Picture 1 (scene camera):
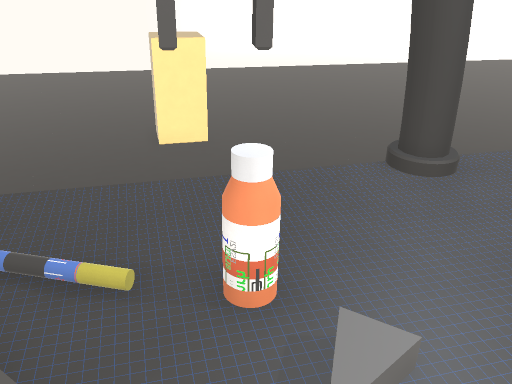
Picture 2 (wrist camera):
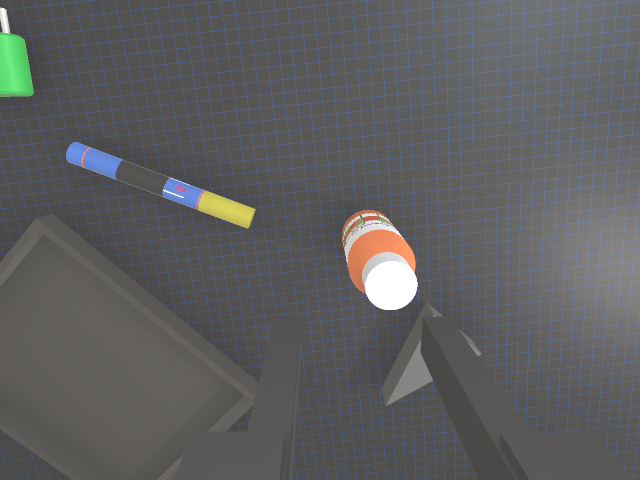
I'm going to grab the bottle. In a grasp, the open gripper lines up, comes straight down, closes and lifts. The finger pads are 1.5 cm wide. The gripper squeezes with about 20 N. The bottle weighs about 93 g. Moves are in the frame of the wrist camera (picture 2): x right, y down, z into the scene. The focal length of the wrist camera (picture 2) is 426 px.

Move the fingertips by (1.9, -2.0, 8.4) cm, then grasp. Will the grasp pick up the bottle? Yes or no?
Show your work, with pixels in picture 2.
Open fingertips: (340, 266) and (418, 267)
Their height above the table: 9.3 cm
Way in: clear.
The fingers overlap it by 2.2 cm from their tips.
Width at the pads: 2.8 cm
Once gripped, the pads press on it about 10° from head-on.
Weight: about 93 g
Center of mass: (375, 252), 0.4 cm horizontally from the middle of where it's gripped
The pads can hold that.
Answer: Yes

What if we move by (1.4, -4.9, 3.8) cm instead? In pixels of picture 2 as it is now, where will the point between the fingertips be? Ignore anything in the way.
(383, 211)

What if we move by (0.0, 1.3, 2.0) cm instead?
(356, 352)

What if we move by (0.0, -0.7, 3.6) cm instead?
(353, 299)

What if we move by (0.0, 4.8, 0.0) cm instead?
(361, 455)

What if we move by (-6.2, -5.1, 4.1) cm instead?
(225, 208)

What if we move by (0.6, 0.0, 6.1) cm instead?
(360, 307)

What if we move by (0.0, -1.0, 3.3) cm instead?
(354, 295)

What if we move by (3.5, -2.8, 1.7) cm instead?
(438, 258)
